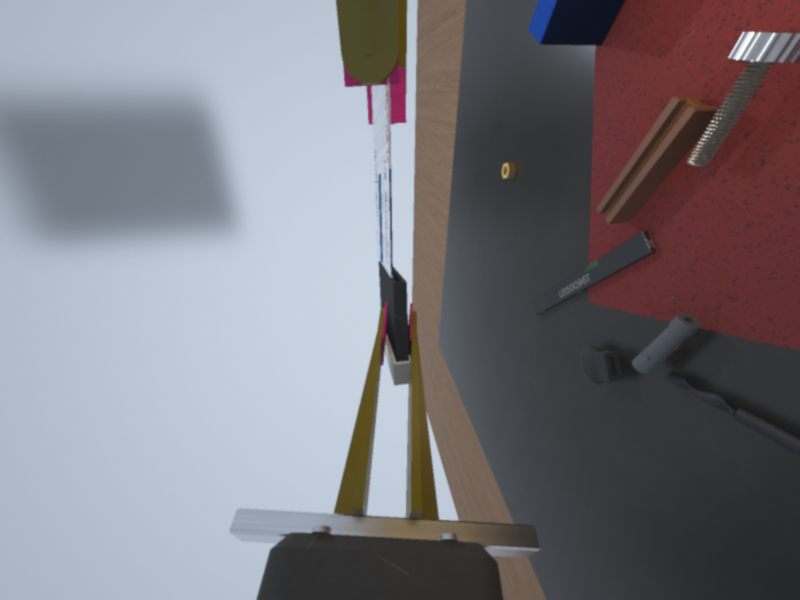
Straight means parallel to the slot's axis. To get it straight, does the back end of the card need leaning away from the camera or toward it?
Away from the camera
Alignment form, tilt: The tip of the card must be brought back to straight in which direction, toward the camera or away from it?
The tip must be brought back 2° toward the camera.
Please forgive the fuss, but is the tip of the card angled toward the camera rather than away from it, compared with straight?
No
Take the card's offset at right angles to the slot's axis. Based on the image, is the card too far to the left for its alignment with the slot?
Yes
